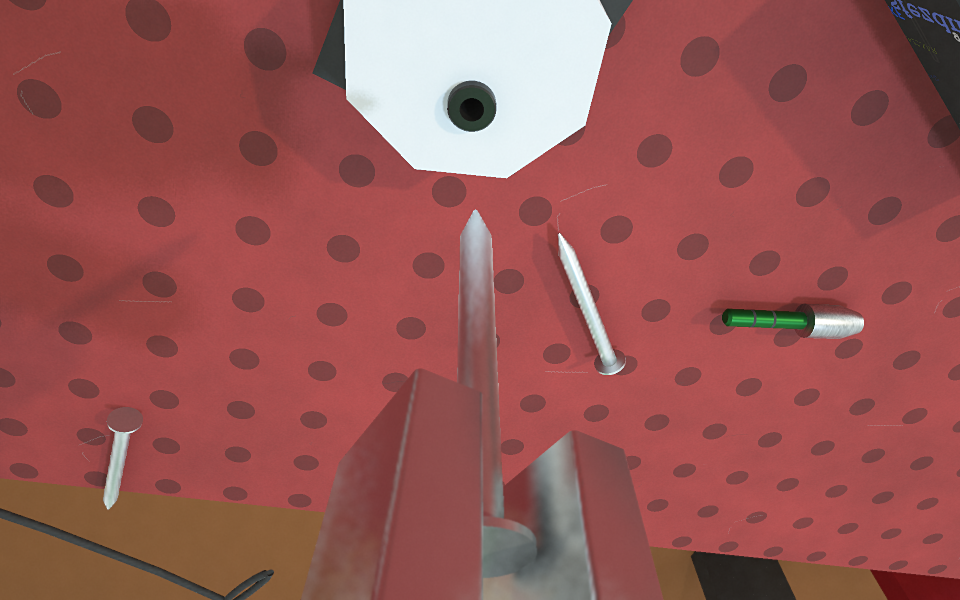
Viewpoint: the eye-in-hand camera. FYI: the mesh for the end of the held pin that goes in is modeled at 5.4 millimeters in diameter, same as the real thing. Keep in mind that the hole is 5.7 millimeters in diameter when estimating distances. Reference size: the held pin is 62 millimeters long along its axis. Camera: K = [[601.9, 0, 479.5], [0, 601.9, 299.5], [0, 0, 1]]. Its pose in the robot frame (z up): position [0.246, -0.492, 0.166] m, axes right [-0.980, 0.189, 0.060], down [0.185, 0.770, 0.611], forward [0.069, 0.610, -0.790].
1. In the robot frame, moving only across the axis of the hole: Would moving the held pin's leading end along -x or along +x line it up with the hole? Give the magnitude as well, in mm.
+x, 0.7 mm
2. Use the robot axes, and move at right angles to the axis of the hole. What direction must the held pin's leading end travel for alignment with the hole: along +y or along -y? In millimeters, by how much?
+y, 0.5 mm
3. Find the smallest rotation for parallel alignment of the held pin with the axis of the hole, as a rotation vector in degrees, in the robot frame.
[0, 0, 0]
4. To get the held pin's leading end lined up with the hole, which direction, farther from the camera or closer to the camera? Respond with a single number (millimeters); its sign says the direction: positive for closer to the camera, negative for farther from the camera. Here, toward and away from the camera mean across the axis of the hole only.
-0.7
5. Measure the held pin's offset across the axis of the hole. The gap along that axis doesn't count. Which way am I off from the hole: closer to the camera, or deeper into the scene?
Closer to the camera.
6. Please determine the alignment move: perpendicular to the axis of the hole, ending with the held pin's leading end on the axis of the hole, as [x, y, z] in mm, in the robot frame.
[0.7, 0.5, -0.1]
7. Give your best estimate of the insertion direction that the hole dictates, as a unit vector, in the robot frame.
[-0.06, -0.07, -1.00]
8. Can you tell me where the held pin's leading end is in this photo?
(475, 211)
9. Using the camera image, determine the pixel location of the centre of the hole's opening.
(471, 109)
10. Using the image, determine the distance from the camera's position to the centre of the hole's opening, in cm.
14.6 cm
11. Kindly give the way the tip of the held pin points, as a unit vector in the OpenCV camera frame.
[-0.01, -0.68, 0.74]
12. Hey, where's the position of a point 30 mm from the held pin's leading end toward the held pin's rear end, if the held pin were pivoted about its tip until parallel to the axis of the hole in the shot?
(476, 331)
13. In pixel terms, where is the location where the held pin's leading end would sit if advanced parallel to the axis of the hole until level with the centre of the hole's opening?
(474, 107)
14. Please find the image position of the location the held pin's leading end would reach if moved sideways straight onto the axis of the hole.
(472, 214)
